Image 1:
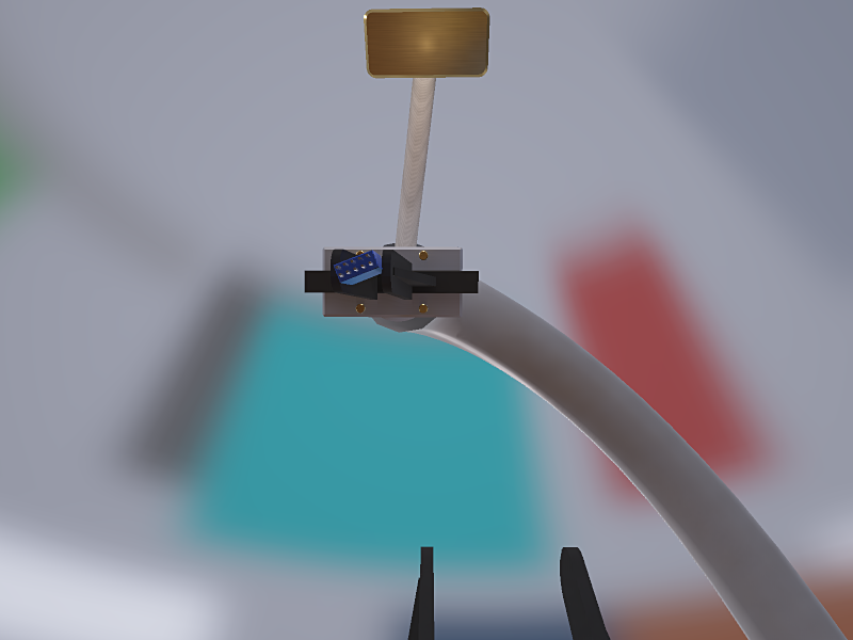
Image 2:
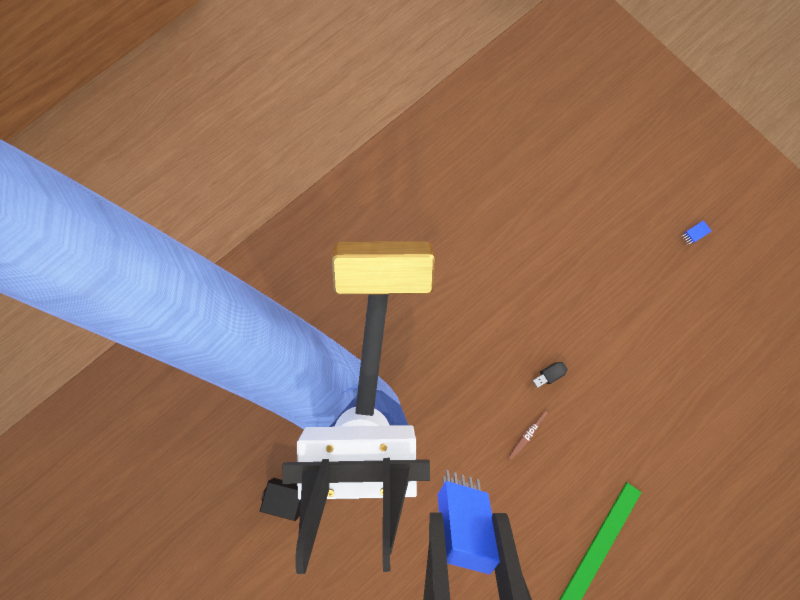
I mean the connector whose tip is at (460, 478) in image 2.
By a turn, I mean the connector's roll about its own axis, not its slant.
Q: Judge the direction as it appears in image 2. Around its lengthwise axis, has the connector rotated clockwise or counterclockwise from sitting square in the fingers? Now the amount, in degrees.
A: 21° clockwise
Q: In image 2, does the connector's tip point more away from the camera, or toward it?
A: away
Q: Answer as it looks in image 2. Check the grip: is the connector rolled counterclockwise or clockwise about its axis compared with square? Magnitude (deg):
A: 21° clockwise
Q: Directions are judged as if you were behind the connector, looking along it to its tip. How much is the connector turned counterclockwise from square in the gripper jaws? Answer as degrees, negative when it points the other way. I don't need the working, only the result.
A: -21
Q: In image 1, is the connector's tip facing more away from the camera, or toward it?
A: toward
